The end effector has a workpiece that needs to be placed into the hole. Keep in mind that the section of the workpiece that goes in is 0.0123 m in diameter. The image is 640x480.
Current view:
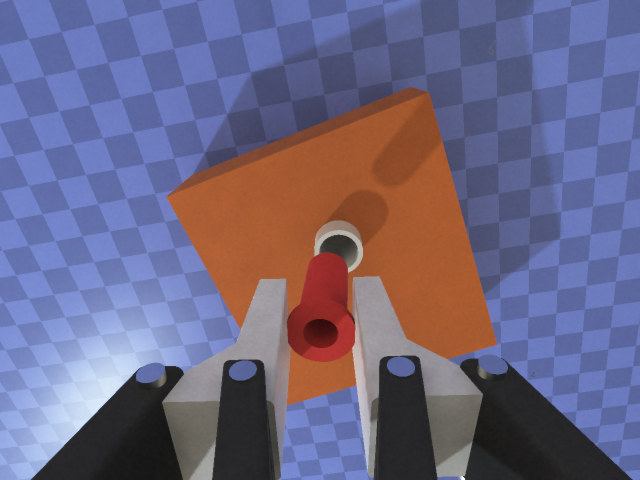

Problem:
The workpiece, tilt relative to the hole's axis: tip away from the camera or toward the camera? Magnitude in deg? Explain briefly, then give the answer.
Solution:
If it were straight, the workpiece would be seen about 28° from end-on
It's seen about 28° from end-on
Its tail end leans 28 - 28 = 0°
=> 0°

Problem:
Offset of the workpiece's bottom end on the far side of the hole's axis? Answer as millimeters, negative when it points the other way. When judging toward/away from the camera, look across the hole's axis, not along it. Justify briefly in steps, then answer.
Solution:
Tip at (327, 270), hole at (338, 252)
Gap along the axis ≈ 12.3 mm
Pushed straight in, it lands at (327, 253)
Its miss has a component of 0.4 px away from the camera
Scale that way ≈ 2.77 px/mm
Offset = 0.4 / 2.77 = 0.1 mm
=> +0.1

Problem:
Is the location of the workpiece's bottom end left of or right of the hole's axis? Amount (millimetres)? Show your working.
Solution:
Tip at (327, 270), hole at (338, 252)
Gap along the axis ≈ 12.3 mm
Pushed straight in, it lands at (327, 253)
Its miss has a component of 11.1 px left
Scale that way ≈ 3.06 px/mm
Offset = 11.1 / 3.06 = 3.6 mm
=> Left, 3.6 mm

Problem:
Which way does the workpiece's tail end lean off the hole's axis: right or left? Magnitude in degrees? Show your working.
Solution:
Tip at (327, 270)
30 mm back along its center line: (321, 331)
If it were straight, that would be at (327, 330)
The difference has a component of 6.9 px left
At about 4.27 px/mm, that's 6.9 / 4.27 = 1.6 mm
Its tail end leans asin(1.6 / 30) = 3° that way, so its tip points right
=> Left, 3°
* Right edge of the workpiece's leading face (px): (348, 270)
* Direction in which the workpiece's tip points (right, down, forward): [0.07, -0.41, 0.91]
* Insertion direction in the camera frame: [0.02, -0.40, 0.92]
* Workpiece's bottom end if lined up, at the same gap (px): (339, 270)
